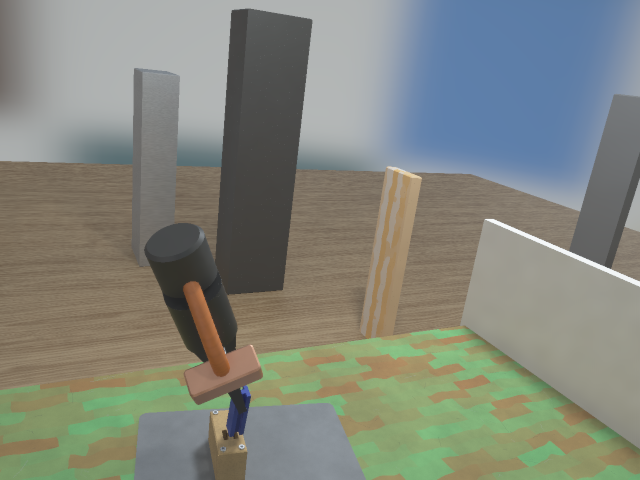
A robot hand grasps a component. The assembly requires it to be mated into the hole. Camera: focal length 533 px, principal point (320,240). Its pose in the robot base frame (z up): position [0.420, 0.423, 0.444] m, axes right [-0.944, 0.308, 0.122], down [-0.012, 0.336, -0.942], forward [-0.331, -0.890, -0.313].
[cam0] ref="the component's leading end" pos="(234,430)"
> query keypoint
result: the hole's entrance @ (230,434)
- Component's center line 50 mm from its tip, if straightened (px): (238,392)
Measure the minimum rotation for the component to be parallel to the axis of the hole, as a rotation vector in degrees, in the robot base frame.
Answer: [12, 1, 0]
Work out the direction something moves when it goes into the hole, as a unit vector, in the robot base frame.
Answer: [0.00, 0.00, -1.00]
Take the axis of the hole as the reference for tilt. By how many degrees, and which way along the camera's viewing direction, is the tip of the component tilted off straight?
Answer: 11.9° away from the camera
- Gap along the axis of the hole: 6.5 mm
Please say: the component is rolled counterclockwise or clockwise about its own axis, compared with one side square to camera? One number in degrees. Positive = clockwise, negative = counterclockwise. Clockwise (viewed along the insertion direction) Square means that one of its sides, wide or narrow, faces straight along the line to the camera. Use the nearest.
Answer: -23.1
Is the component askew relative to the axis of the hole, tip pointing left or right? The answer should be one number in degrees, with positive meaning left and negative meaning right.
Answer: 3.7
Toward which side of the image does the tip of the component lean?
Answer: Left
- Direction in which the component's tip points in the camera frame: [-0.20, 0.85, 0.49]
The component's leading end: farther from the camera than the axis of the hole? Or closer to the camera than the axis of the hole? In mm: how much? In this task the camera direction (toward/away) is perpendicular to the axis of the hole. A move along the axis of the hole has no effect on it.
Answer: Closer, 1.5 mm
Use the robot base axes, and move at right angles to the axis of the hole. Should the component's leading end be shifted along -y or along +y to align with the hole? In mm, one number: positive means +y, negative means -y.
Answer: -2.4
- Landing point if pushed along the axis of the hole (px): (234,435)
